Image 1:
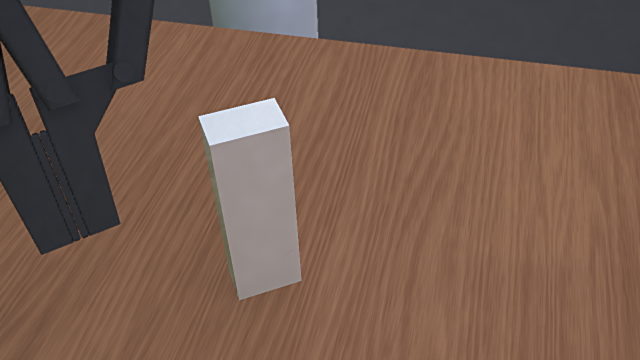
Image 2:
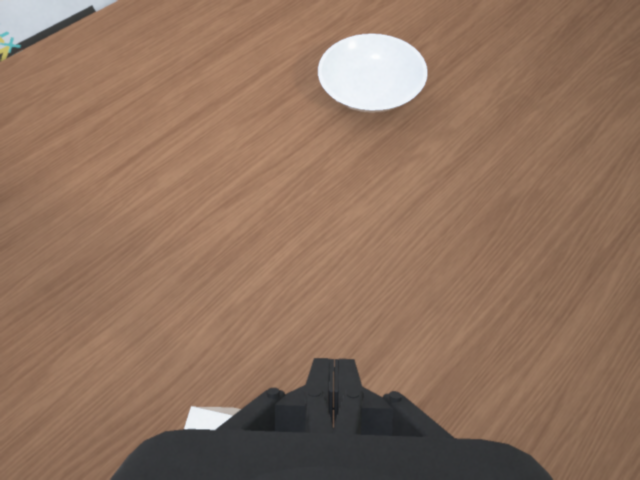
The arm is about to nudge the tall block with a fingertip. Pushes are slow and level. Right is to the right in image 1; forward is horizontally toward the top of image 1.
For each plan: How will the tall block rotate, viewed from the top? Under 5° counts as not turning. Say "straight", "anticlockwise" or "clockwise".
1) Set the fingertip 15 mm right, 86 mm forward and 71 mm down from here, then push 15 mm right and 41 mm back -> anticlockwise
